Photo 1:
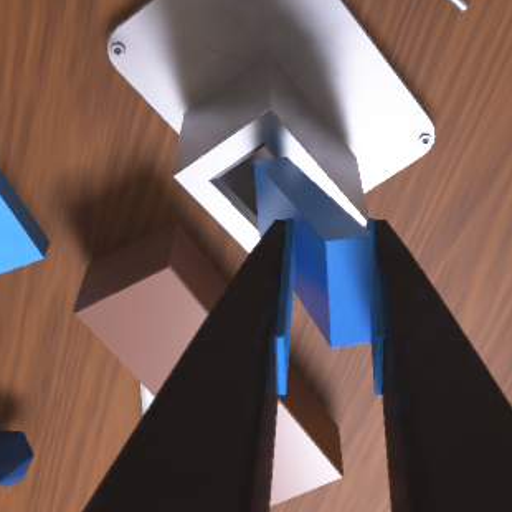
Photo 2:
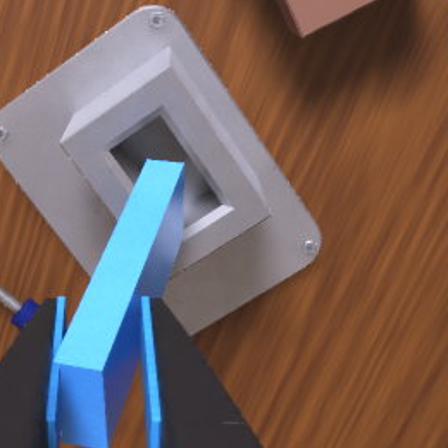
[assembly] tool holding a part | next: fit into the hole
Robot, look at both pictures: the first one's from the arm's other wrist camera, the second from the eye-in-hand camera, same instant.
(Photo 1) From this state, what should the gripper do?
Swing the part's rear end 12 deg left and 17 deg to the far side, pivoting on its tip. Twist it 36 deg counterclockwise, as seen from its rear end. Move the part 4 mm to the far side. Then guide it straight in.
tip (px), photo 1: [273, 197]
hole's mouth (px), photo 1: [273, 200]
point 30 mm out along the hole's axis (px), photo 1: [274, 266]
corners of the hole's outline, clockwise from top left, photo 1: [218, 181], [264, 150], [325, 218], [281, 247]
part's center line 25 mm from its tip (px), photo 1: [294, 223]
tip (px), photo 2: [165, 198]
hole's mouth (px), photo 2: [166, 179]
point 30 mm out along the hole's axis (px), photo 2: [166, 216]
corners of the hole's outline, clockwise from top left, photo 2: [108, 152], [160, 116], [223, 206], [171, 240]
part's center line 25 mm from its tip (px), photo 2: [141, 258]
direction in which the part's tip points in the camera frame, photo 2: [0.27, -0.59, 0.76]
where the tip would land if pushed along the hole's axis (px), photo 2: [165, 193]
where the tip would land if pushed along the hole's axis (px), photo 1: [272, 189]
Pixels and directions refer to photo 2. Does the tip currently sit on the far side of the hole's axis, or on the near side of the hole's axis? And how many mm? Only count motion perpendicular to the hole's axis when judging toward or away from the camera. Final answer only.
far side, 4 mm
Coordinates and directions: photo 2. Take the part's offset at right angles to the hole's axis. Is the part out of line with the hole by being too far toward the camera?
No
